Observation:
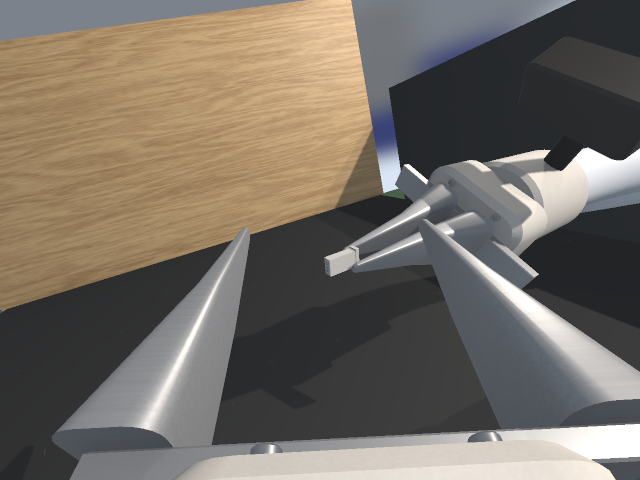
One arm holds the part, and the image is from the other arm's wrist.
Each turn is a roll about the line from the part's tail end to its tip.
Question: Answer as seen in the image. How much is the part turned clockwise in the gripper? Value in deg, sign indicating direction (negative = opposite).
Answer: -28
